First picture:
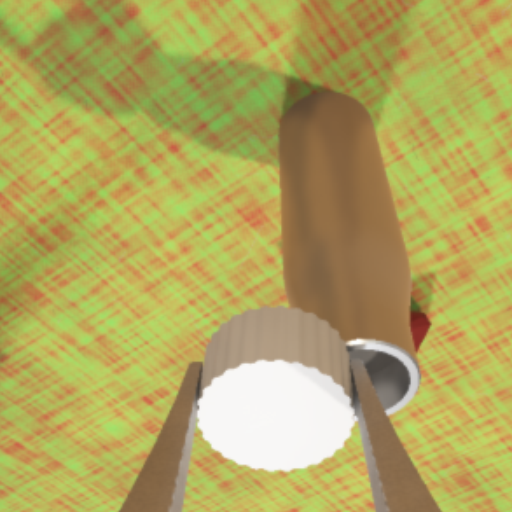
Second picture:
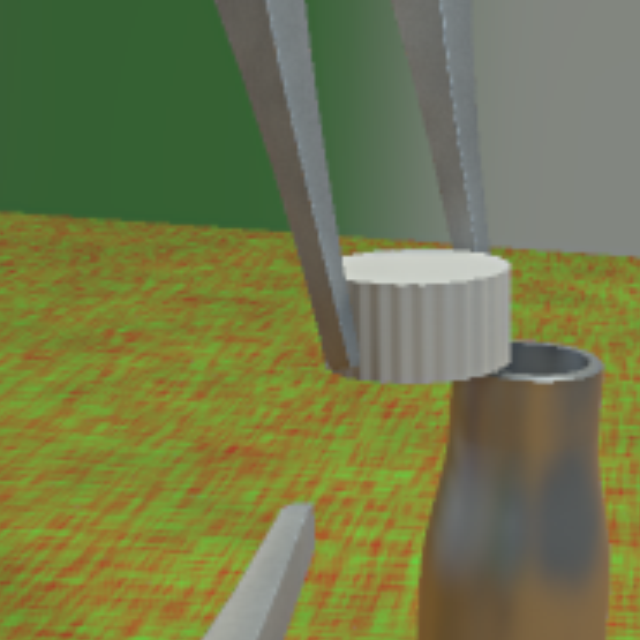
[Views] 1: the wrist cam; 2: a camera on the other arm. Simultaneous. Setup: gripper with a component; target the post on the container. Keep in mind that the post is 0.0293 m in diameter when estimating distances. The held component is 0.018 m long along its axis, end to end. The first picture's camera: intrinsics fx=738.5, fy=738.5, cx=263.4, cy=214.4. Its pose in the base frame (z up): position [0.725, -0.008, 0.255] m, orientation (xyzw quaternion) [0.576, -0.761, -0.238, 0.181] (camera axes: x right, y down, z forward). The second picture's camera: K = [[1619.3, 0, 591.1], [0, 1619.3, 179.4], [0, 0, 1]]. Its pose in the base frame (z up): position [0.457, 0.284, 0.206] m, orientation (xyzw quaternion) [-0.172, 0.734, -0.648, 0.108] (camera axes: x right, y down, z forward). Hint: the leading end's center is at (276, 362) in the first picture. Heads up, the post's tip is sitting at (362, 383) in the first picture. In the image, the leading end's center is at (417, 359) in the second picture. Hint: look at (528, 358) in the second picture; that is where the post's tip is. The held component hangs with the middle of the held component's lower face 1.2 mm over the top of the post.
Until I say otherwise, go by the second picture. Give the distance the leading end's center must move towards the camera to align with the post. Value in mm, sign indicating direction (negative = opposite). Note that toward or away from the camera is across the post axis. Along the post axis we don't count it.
-9.8
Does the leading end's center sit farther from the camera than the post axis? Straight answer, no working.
no
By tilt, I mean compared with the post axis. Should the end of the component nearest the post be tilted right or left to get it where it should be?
left
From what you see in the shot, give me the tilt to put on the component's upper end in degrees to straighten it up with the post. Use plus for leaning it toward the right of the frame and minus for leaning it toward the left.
3.5°
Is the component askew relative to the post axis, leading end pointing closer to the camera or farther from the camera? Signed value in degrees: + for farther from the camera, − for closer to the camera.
-0.2
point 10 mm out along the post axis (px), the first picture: (366, 415)
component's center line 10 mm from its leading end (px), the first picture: (275, 392)
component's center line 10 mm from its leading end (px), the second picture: (417, 307)
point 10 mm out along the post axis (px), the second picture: (531, 307)
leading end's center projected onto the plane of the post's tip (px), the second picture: (417, 366)
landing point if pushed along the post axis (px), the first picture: (276, 358)
